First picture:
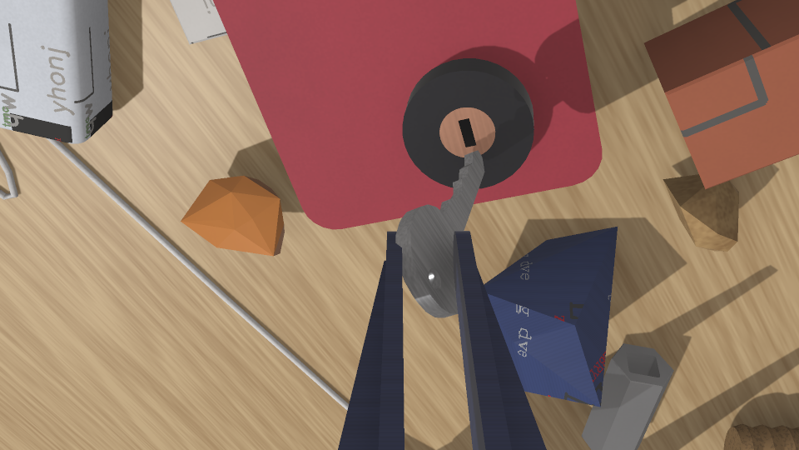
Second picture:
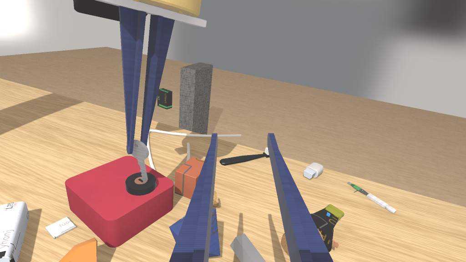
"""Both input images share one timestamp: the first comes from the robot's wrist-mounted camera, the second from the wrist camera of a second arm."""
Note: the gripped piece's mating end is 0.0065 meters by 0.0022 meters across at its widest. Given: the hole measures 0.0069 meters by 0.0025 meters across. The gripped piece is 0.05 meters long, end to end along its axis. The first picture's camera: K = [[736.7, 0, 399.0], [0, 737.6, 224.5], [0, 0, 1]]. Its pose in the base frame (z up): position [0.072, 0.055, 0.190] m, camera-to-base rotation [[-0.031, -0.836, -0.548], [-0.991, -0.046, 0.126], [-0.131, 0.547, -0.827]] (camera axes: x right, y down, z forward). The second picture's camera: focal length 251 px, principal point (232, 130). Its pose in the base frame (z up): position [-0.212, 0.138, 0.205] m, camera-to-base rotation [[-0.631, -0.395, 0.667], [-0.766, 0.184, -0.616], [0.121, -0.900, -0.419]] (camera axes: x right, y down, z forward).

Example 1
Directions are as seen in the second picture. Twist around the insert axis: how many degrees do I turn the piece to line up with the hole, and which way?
15°, clockwise

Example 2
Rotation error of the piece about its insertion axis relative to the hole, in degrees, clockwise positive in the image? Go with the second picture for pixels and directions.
-15

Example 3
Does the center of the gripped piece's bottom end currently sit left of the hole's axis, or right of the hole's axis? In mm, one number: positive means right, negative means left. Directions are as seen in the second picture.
+3.7

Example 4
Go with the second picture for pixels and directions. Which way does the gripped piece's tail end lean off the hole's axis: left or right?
Left

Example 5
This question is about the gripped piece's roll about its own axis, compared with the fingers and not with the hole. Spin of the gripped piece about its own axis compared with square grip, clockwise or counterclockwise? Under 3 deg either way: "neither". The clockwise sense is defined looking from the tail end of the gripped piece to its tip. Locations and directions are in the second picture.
Counterclockwise

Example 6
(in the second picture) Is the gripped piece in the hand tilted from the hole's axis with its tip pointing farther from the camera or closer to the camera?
Farther

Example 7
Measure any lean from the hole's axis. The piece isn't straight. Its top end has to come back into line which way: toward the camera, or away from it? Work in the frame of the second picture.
away

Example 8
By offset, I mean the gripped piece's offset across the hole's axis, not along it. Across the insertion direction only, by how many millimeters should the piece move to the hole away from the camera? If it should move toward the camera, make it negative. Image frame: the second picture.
+3.9 mm

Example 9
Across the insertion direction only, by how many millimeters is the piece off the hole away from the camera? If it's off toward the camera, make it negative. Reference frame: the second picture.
-3.9 mm
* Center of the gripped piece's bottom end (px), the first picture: (476, 155)
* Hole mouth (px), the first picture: (467, 133)
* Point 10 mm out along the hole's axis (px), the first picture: (464, 153)
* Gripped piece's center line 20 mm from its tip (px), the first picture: (457, 203)
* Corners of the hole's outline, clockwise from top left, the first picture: (458, 120), (469, 118), (476, 145), (465, 147)
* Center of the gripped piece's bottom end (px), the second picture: (144, 181)
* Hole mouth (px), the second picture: (141, 180)
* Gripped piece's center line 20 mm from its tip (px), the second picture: (141, 166)
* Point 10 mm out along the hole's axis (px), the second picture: (140, 172)
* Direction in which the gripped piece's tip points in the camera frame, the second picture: [-0.03, 0.85, 0.53]
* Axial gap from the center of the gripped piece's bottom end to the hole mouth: 1.2 mm
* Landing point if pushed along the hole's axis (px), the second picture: (145, 182)
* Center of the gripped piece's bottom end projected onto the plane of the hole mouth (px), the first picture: (476, 152)
